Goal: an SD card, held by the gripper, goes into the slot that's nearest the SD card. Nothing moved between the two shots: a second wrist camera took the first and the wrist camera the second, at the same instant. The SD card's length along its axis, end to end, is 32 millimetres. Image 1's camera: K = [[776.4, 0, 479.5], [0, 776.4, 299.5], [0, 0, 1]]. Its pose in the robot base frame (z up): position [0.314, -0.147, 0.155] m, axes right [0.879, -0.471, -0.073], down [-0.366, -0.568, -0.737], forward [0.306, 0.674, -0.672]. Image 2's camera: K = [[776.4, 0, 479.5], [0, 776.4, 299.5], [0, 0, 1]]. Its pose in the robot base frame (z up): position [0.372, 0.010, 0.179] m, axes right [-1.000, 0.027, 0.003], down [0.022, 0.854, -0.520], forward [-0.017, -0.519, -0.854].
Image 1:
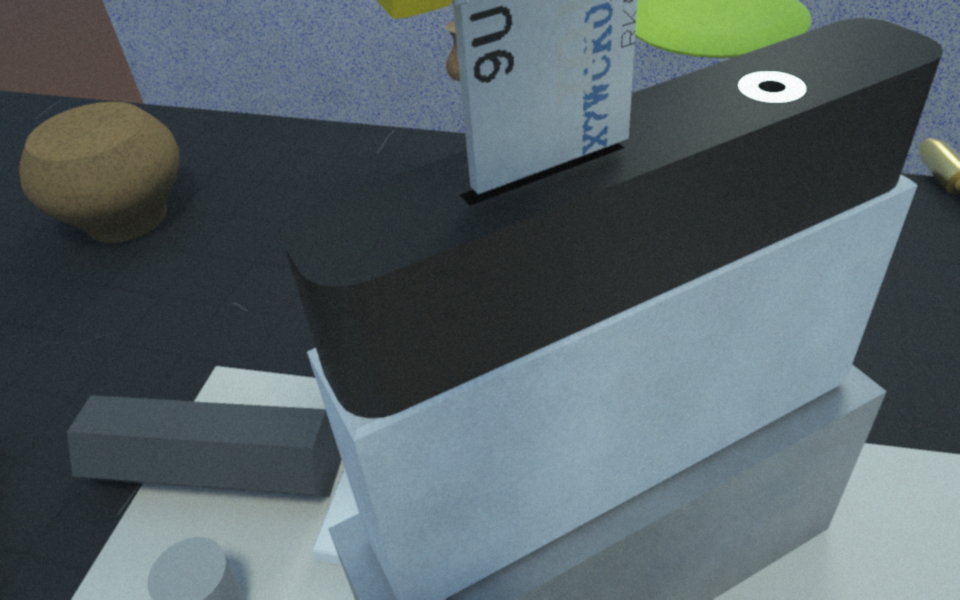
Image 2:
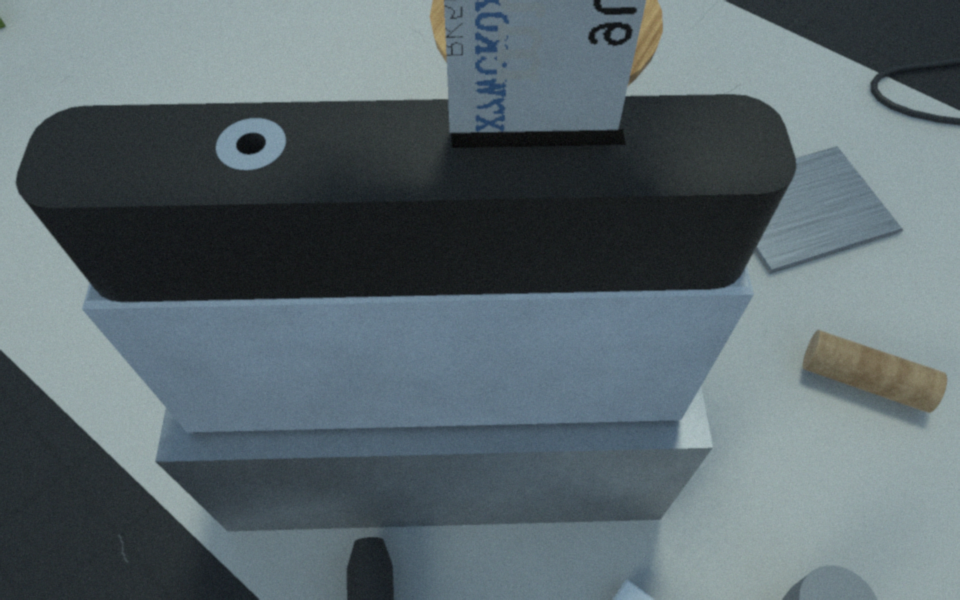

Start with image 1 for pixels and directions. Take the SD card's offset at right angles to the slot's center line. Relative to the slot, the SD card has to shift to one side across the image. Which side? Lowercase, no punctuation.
left
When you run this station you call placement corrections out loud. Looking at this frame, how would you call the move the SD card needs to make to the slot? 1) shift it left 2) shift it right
1
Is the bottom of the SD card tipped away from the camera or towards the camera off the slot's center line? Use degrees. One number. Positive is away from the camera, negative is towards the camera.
0.0
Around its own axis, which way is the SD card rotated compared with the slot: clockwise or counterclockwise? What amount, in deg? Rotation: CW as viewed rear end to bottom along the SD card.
0.0 degrees
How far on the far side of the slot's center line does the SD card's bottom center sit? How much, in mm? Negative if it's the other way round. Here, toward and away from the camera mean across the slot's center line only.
-0.4
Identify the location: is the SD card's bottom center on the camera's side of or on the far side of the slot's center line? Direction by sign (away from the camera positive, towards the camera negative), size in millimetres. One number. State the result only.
-0.4
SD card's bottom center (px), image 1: (551,163)
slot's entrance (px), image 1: (544,170)
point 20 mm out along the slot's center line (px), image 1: (541,30)
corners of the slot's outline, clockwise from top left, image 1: (458,194), (612,138), (625,148), (469,206)
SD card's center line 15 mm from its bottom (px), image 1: (550,59)
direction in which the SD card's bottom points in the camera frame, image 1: [0.07, 0.74, 0.67]
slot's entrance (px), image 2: (538,138)
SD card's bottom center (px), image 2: (533,126)
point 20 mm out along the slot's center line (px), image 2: (548,24)
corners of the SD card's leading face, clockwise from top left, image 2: (449,122), (616,119), (617,130), (449,133)
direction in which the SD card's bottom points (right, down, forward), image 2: [0.00, 0.52, 0.85]
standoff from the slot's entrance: 1.5 mm
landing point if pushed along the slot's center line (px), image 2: (532,133)
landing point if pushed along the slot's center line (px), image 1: (551,172)
